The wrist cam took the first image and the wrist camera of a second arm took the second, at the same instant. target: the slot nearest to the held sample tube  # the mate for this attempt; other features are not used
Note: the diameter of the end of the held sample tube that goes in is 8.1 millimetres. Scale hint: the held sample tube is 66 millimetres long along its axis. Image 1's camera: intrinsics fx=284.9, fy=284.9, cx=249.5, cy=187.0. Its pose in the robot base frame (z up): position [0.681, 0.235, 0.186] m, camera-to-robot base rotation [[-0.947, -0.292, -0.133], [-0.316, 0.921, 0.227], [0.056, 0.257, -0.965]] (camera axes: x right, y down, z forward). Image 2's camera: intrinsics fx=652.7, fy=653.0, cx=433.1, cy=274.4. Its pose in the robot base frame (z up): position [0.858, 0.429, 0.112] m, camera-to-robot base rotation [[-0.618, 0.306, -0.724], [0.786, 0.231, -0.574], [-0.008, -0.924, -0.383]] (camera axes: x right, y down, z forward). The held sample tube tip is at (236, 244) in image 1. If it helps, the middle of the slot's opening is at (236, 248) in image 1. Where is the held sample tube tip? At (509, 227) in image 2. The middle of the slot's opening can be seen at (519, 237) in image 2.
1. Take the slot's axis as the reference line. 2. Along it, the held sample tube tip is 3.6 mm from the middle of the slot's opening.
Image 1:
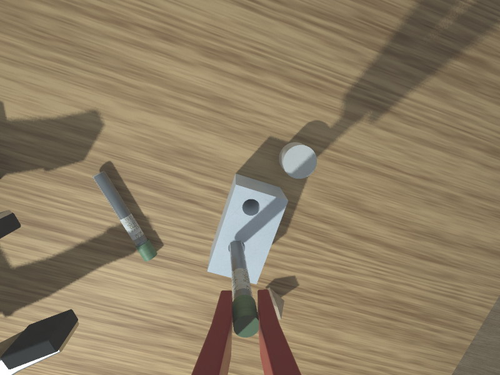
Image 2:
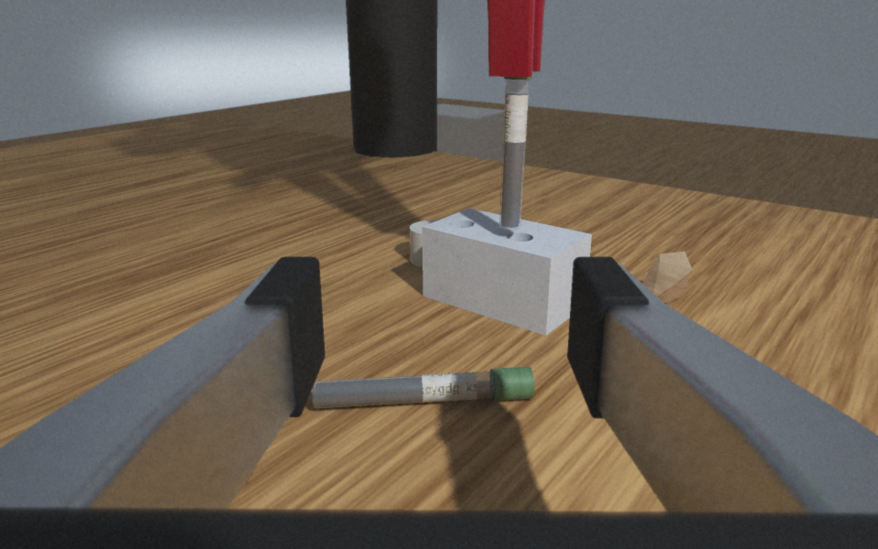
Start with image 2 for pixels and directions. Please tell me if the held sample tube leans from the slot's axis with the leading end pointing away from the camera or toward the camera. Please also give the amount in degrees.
Toward, 2.7 degrees
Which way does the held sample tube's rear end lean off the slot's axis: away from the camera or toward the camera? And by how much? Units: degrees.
Away, 2.7 degrees
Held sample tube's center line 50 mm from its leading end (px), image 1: (243, 299)
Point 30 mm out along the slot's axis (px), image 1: (237, 275)
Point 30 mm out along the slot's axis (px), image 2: (523, 158)
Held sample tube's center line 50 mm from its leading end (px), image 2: (517, 89)
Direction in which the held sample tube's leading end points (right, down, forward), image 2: [-0.01, 0.94, 0.34]
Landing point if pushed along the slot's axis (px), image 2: (509, 236)
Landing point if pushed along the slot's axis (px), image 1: (236, 242)
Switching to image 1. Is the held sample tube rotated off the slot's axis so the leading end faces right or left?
Left
